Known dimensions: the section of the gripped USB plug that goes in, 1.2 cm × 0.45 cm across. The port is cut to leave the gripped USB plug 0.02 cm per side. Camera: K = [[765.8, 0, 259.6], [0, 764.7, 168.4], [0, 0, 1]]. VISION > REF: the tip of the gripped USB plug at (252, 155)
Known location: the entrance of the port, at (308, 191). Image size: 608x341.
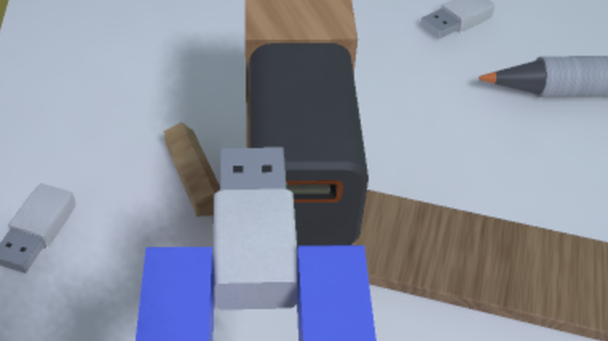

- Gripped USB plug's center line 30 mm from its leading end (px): (255, 286)
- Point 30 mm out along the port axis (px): (316, 312)
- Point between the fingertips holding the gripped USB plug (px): (255, 265)
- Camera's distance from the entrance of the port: 16.4 cm
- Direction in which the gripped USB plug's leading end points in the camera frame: [-0.03, -0.73, 0.68]
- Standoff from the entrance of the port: 6.3 mm
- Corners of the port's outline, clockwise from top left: (279, 184), (337, 183), (335, 198), (279, 199)
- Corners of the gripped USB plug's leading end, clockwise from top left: (220, 147), (283, 146), (283, 162), (221, 163)
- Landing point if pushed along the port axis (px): (251, 132)

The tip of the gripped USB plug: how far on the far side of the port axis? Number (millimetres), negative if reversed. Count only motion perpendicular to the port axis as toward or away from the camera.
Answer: -18.4

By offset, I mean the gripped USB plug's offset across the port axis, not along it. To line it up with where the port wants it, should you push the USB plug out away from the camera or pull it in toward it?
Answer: Push out
